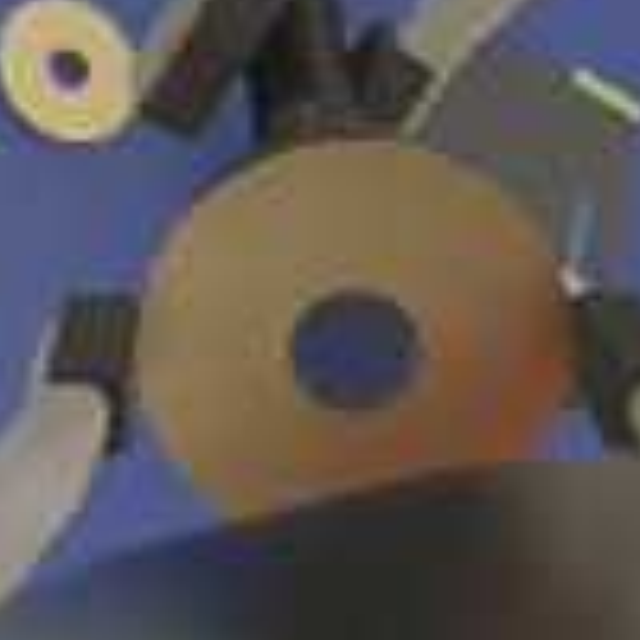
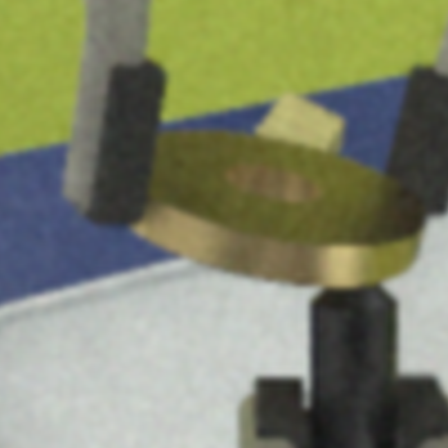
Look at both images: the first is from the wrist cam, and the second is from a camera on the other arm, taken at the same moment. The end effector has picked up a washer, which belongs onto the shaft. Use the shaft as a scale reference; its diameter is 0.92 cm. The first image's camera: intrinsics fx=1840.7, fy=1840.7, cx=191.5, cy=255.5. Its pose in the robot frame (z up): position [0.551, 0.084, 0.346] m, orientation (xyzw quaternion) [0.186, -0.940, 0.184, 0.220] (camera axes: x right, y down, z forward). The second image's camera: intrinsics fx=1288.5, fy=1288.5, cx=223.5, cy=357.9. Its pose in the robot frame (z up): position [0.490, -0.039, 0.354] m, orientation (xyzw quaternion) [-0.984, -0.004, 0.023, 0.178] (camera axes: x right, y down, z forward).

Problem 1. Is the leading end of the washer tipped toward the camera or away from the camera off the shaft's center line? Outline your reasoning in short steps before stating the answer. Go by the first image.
If it were straight, the washer would be seen about 37° from end-on
It's seen about 21° from end-on
Its tail end leans 37 - 21 = 16° toward the camera, so its leading end points away from the camera
So: Away
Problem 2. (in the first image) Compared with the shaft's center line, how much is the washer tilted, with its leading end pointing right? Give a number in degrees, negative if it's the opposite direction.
0
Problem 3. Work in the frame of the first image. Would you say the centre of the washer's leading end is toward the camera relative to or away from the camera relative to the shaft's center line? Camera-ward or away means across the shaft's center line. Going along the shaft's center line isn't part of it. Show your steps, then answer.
The first image: leading end at (350, 331), shaft at (316, 163)
The second image: leading end at (264, 221), shaft at (354, 282)
Let g be the gap along the axis, d the offset away from the first image's camera, and s the offset to the right in the first image
s ≈ -0.1 mm
In the first image it looks 13.6 mm out along the axis: 0.53 g + 0.85 d = 13.6
In the second image it looks 6.4 mm out along the axis: 0.98 g + 0.12 d - 0.14 s = 6.4
Solving: g = 4.9 mm, d = 12.9 mm
So: Away
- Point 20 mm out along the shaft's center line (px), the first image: (348, 315)
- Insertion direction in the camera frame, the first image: [-0.05, -0.56, 0.83]
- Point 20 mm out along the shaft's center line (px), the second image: (356, 80)
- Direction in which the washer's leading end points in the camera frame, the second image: [-0.18, 0.88, 0.44]
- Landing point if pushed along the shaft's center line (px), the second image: (264, 266)
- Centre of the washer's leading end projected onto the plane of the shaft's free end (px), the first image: (342, 296)
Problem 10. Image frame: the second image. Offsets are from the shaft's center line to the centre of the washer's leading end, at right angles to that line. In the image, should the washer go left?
No
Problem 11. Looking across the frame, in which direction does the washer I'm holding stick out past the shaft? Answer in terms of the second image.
To the left.
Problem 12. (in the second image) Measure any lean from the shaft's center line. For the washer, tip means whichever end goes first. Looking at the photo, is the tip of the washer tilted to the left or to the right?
To the left.
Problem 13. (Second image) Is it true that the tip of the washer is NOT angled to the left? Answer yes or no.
no
